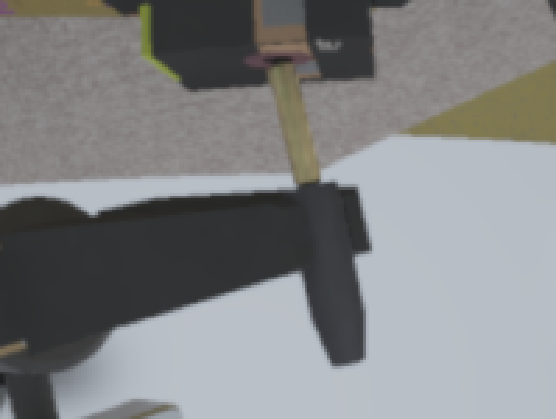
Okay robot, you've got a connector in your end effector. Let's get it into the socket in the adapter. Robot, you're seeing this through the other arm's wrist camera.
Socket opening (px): (278, 59)
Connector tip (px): (280, 64)
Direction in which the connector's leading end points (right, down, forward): [-0.23, -0.95, -0.22]

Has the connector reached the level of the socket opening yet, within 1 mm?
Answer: Yes
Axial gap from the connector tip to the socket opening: 0.4 mm
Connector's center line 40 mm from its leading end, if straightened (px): (293, 343)
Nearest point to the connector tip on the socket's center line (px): (278, 62)
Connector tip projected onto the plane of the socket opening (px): (279, 61)

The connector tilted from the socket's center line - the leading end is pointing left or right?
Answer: Left

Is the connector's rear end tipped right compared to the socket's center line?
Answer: Yes

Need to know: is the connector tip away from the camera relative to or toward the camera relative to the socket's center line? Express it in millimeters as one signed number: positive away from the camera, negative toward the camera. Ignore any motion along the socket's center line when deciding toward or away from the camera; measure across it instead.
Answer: +1.0
